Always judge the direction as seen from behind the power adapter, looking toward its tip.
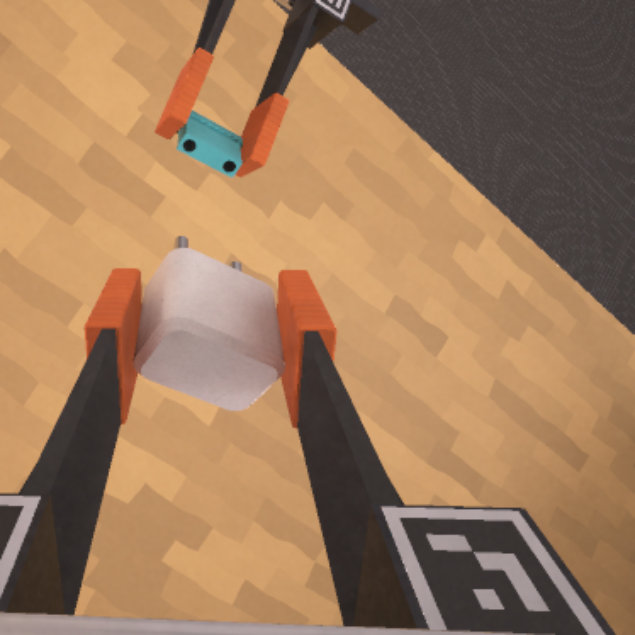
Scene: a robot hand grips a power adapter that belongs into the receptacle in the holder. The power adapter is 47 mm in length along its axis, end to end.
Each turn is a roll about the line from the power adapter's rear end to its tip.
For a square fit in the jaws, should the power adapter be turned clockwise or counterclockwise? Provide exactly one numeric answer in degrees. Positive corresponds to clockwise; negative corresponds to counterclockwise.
-30
